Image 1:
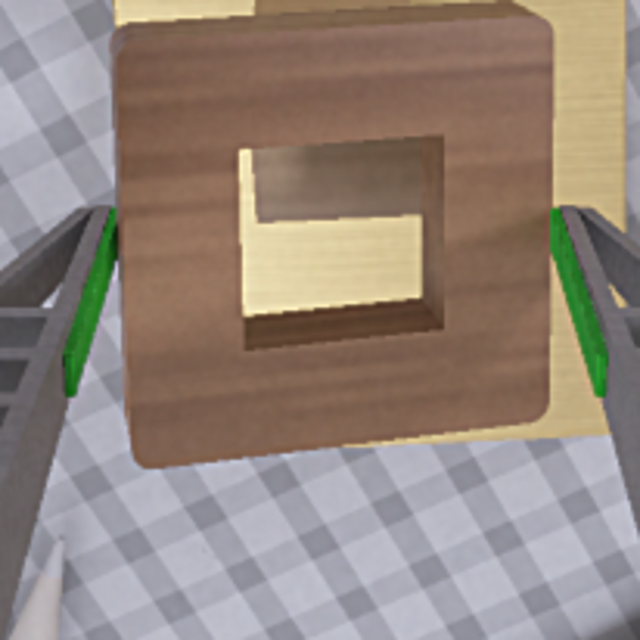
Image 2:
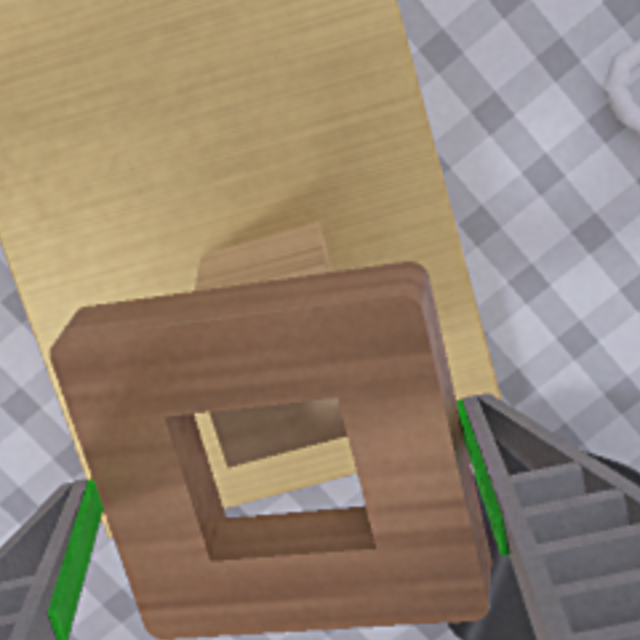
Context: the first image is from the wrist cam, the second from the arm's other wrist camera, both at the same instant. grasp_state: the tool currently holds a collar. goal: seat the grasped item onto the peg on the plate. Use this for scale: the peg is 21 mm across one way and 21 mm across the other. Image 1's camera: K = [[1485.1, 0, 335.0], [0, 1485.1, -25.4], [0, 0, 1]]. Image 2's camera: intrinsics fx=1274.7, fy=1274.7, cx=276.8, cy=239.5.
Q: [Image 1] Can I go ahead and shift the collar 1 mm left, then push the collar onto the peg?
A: No. That move goes the wrong way. Swing the collar's back end 13° left and 7° to the far side, pivoting on its leading end. Twist it 3° counterclockwise, as seen from its back end. Move the collar 1 mm right. Then push it straight on.
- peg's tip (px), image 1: [336, 141]
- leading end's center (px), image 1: [326, 213]
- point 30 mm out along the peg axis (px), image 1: [336, 257]
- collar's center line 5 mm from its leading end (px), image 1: [336, 229]
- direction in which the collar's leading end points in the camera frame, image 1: [-0.22, -0.17, 0.96]
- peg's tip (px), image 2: [276, 384]
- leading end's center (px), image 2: [285, 441]
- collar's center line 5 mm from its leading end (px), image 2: [277, 464]
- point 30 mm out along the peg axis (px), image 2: [276, 481]
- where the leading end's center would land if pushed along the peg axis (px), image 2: [284, 382]
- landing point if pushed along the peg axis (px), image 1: [326, 142]
